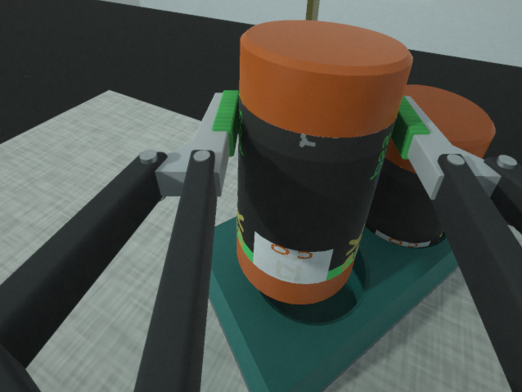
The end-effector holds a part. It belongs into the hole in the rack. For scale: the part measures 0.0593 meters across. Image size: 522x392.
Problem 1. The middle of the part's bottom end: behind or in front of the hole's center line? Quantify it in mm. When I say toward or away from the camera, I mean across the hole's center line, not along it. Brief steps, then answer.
Bottom at [294, 247], hole at [310, 258]
Gap along the axis ≈ 13.9 mm
Pushed straight in, it lands at [292, 262]
Its miss has a component of 7.7 px toward the viewer
Scale that way ≈ 1.73 px/mm
Offset = 7.7 / 1.73 = 4.5 mm
=> in front, 4.5 mm
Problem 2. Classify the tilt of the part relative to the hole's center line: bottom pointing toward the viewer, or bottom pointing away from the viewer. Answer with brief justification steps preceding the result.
If it were straight, the part would be seen about 34° from end-on
It's seen about 38° from end-on
Its top leans 38 - 34 = 4° away from the viewer, so its bottom points toward the viewer
=> toward
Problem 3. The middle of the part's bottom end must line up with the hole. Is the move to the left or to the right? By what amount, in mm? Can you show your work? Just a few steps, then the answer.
Bottom at [294, 247], hole at [310, 258]
Gap along the axis ≈ 13.9 mm
Pushed straight in, it lands at [292, 262]
Its miss has a component of 17.0 px to the left
Scale that way ≈ 1.86 px/mm
Offset = 17.0 / 1.86 = 9.1 mm
=> right, 9.1 mm
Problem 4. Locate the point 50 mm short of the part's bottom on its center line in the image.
[305, 171]
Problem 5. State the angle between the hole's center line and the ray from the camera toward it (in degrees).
32°
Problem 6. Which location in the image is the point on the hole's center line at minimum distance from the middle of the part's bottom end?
[312, 243]
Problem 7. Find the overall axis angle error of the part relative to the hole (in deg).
5°
